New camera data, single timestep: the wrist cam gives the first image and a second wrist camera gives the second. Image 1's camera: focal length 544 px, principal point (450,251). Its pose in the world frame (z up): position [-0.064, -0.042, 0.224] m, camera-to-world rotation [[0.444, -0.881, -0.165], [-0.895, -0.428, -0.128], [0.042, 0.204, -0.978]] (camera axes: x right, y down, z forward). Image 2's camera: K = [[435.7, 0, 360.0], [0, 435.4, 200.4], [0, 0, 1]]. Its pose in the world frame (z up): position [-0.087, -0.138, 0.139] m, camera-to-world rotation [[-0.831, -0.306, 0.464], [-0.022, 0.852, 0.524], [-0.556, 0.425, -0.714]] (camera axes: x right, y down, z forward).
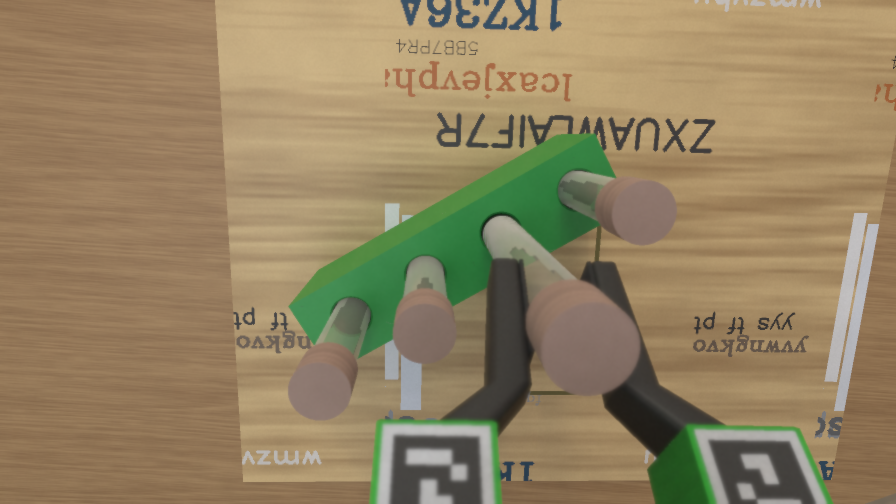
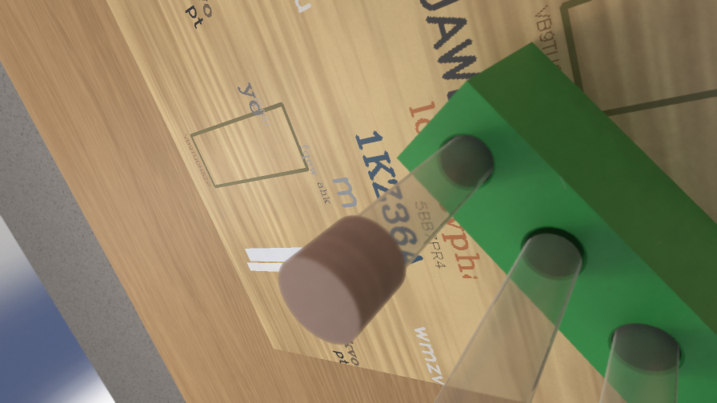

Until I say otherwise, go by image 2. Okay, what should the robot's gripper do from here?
It's lined up and straight, so guide it straight in.
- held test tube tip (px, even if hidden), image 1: (501,234)
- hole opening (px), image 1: (501,233)
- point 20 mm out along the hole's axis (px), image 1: (510,245)
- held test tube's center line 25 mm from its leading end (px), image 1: (513,249)
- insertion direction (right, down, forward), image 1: [-0.04, -0.20, 0.98]
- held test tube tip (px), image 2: (552,255)
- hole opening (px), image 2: (552,253)
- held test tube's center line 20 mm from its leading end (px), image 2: (526,309)
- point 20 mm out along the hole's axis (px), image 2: (527,307)
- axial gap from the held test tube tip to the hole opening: 1 mm
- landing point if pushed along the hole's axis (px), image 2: (553,253)
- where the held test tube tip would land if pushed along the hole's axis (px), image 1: (501,233)
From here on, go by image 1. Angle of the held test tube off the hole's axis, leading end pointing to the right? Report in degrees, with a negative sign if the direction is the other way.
0.0
